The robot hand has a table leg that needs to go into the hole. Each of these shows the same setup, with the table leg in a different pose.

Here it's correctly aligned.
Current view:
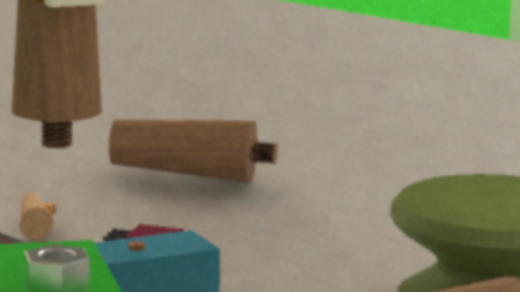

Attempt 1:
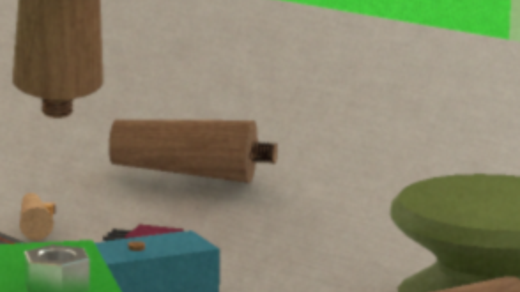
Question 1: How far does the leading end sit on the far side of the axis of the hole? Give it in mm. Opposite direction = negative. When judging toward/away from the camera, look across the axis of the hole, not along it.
0

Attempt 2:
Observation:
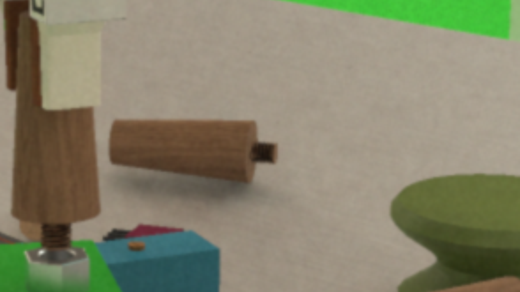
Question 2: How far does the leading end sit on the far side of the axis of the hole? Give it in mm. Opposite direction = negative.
-1
